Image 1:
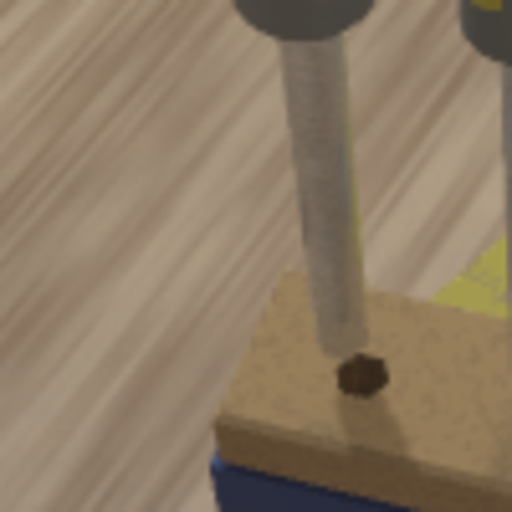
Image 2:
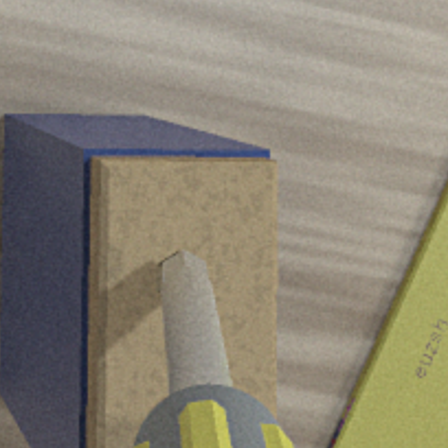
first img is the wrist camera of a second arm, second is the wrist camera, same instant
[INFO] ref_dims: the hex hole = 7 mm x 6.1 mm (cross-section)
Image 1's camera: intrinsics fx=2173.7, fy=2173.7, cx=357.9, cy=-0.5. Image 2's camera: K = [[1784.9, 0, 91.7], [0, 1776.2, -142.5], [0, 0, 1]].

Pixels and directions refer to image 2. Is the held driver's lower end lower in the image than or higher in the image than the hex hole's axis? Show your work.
Tip at (184, 273), hex hole at (179, 277)
Gap along the axis ≈ 7.6 mm
Pushed straight in, it lands at (171, 265)
Its miss has a component of 12.1 px toward the top of the picture
Scale that way ≈ 7.69 px/mm
Offset = 12.1 / 7.69 = 1.6 mm
So: Higher

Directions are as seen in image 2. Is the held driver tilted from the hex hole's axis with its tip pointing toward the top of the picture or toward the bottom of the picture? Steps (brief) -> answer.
Tip at (184, 273)
50 mm back along its center line: (200, 390)
If it were straight, that would be at (293, 344)
The difference has a component of 45.4 px toward the bottom of the picture
At about 10.2 px/mm, that's 45.4 / 10.2 = 4.5 mm
Its tail end leans asin(4.5 / 50) = 5° that way, so its tip points toward the top of the picture
So: Up

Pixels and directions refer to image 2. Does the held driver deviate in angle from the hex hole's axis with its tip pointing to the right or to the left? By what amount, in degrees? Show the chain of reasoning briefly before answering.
Tip at (184, 273)
50 mm back along its center line: (200, 390)
If it were straight, that would be at (293, 344)
The difference has a component of 91.1 px to the left
At about 9.75 px/mm, that's 91.1 / 9.75 = 9.3 mm
Its tail end leans asin(9.3 / 50) = 11° that way, so its tip points to the right
So: Right, 11°

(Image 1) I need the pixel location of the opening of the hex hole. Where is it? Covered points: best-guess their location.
(362, 375)

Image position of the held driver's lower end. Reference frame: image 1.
(342, 339)

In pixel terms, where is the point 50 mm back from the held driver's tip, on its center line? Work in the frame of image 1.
(318, 105)

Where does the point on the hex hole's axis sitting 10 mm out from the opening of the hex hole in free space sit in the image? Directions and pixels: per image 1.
(356, 321)

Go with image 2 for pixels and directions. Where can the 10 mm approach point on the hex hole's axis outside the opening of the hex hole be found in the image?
(196, 288)

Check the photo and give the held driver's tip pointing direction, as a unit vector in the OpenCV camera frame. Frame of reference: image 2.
[0.02, 0.00, 1.00]

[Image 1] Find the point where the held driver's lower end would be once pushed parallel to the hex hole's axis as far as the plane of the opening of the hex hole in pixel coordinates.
(347, 379)
